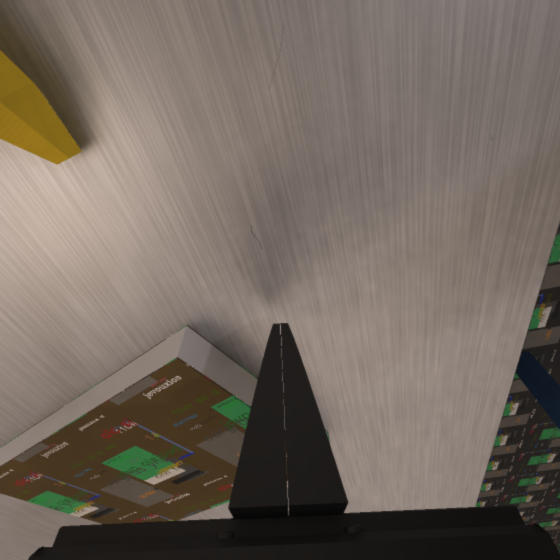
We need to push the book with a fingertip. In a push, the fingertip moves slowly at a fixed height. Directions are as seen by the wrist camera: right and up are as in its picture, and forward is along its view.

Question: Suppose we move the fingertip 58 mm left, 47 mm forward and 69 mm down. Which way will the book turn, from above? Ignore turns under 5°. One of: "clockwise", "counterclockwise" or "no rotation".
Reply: no rotation

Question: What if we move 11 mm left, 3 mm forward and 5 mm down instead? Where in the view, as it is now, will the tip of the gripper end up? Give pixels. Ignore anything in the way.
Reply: [257, 337]

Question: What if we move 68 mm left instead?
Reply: [136, 329]

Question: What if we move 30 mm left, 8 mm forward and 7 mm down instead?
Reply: [221, 340]

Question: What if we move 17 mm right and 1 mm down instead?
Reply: [317, 331]
